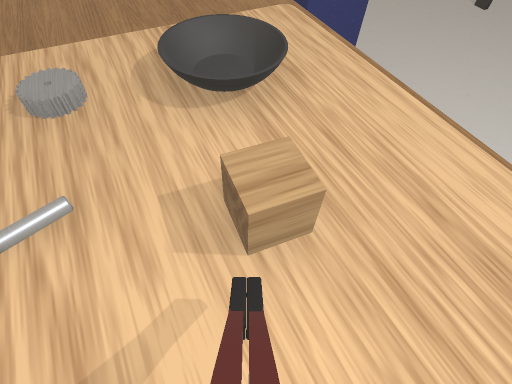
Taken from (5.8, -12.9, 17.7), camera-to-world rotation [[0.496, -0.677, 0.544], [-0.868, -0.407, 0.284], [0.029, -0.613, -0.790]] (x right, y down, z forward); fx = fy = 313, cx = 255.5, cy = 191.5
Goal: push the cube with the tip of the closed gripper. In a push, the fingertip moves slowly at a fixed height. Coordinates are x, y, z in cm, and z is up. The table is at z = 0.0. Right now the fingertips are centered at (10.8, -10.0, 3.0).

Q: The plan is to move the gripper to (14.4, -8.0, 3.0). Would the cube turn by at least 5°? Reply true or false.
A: true
